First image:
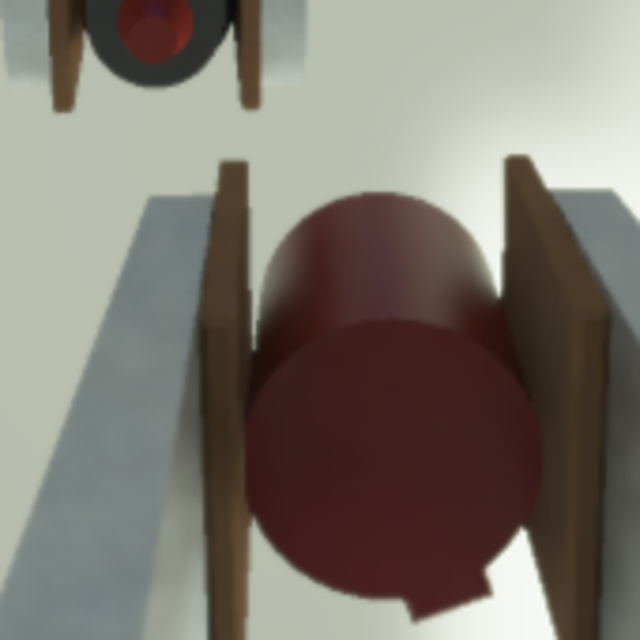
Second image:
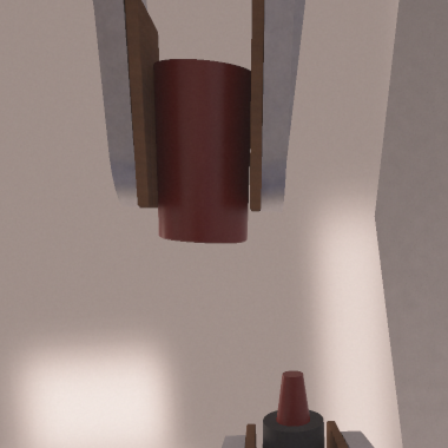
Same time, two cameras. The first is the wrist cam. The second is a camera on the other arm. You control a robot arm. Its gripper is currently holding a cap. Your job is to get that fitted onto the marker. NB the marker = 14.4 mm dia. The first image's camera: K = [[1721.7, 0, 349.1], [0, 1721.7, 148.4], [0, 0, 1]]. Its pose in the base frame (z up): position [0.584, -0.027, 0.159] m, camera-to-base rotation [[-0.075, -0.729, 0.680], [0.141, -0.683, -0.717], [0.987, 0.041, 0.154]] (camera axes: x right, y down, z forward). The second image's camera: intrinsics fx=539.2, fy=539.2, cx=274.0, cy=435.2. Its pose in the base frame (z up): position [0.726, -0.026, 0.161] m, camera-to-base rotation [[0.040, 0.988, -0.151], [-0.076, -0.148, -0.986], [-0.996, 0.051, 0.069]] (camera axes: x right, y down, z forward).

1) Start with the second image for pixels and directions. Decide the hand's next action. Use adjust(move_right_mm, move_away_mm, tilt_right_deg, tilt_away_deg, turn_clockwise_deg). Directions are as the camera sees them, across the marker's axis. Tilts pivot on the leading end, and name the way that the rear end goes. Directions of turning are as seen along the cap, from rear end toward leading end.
adjust(17.2, -17.2, -5, 0, 0)
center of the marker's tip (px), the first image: (152, 40)
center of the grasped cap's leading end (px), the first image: (378, 305)
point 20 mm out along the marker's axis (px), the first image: (148, 84)
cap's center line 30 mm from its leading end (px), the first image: (391, 461)
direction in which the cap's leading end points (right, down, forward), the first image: [-0.01, -0.23, 0.97]
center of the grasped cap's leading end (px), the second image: (203, 238)
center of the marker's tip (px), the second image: (292, 373)
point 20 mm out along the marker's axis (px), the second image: (291, 272)
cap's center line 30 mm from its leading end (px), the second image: (203, 71)
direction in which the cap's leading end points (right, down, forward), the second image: [-0.06, 0.91, 0.42]
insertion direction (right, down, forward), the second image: [0.03, 0.91, 0.42]
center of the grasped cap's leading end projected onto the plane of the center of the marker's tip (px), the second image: (212, 354)
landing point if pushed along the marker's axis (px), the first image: (348, 217)
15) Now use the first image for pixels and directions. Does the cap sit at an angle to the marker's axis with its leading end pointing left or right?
right
